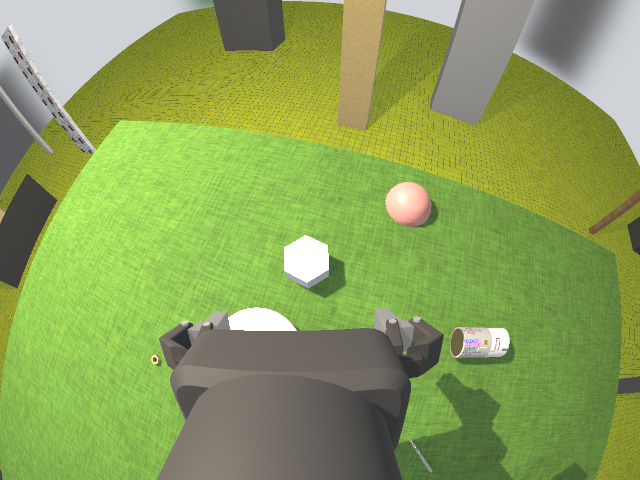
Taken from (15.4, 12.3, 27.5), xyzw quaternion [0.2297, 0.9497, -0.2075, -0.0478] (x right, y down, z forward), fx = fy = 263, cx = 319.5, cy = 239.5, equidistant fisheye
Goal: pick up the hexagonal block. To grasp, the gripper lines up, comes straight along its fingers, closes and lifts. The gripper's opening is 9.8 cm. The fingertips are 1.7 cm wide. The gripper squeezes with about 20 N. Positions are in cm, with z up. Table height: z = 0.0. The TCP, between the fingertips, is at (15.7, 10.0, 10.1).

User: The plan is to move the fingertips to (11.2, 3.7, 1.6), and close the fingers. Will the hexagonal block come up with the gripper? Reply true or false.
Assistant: true
